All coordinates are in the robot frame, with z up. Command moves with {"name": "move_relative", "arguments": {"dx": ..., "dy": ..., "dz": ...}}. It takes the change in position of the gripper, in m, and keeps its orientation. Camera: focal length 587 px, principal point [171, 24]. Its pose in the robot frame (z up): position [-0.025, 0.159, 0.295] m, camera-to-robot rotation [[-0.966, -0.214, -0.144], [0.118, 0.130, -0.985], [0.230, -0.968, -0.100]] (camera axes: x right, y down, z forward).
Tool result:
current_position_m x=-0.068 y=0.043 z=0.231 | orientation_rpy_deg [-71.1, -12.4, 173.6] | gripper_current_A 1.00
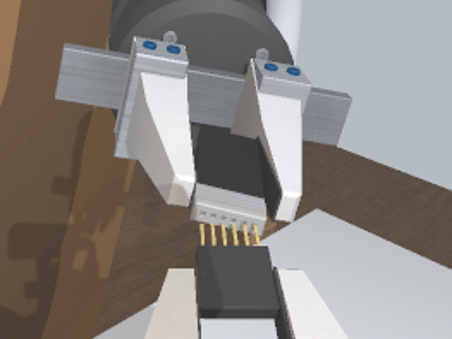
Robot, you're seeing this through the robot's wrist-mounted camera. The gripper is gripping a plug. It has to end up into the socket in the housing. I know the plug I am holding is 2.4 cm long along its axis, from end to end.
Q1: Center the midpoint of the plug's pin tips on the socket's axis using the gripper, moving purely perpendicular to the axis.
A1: {"name": "move_relative", "arguments": {"dx": 0.000, "dy": 0.000, "dz": 0.000}}
